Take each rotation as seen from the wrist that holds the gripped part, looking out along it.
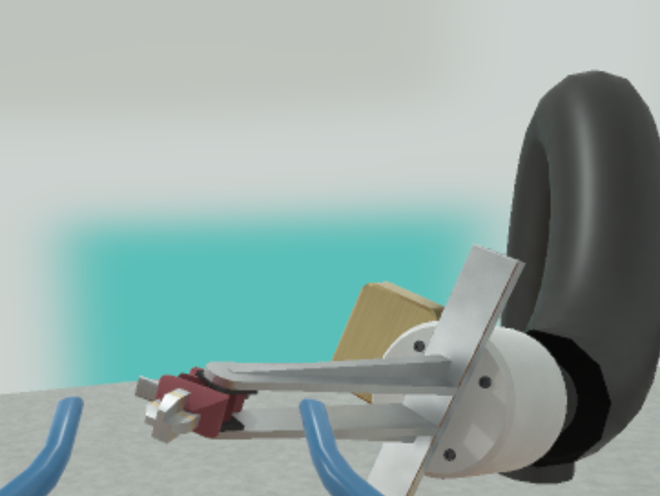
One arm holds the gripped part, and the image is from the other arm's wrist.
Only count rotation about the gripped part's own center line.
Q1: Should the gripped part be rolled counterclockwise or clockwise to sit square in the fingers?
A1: counterclockwise
